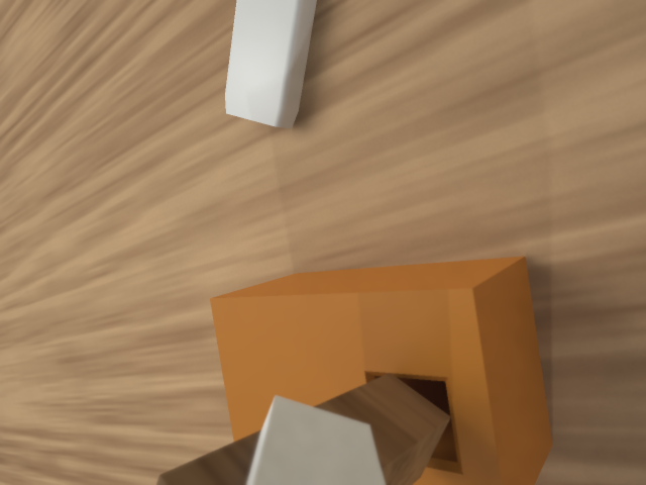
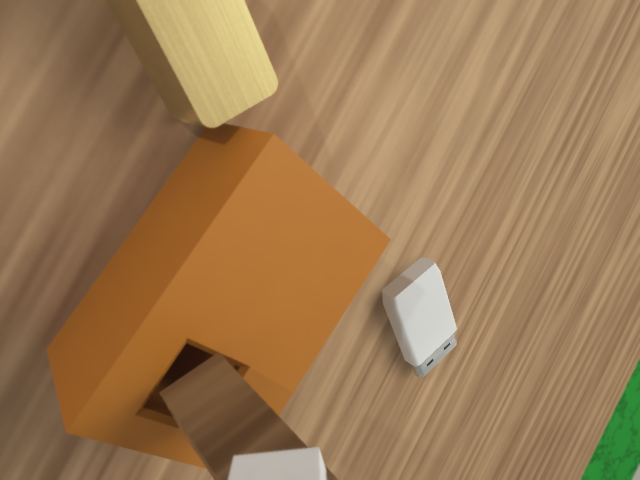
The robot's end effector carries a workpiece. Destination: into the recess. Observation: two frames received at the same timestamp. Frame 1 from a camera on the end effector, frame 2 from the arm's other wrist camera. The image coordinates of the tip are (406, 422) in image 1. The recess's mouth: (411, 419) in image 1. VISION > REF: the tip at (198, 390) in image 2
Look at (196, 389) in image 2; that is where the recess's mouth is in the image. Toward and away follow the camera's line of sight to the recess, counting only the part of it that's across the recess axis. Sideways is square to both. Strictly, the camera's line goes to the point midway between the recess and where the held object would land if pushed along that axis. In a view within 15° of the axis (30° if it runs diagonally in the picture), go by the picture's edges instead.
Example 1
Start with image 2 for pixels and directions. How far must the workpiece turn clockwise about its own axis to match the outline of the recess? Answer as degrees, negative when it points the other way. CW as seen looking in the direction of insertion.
-31
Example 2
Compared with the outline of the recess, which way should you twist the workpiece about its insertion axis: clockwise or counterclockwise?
Twist it counterclockwise.
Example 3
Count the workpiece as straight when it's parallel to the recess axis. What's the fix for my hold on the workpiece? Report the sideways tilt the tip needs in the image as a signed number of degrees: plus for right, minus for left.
3°
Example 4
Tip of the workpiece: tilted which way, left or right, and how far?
3° to the left
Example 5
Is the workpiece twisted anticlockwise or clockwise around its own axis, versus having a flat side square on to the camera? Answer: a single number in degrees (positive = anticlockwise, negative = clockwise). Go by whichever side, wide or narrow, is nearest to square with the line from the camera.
-8
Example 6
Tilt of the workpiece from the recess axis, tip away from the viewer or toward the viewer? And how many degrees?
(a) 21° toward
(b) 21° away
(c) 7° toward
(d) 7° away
c
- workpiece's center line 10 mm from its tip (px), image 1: (383, 437)
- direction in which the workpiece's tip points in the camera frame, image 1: [0.59, 0.01, 0.81]
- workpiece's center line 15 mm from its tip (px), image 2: (229, 429)
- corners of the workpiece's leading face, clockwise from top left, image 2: (162, 390), (214, 354), (231, 391), (183, 426)
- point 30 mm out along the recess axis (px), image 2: (250, 468)
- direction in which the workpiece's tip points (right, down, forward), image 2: [-0.63, -0.33, 0.70]
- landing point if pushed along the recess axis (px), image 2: (196, 387)
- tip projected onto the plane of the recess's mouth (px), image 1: (409, 419)
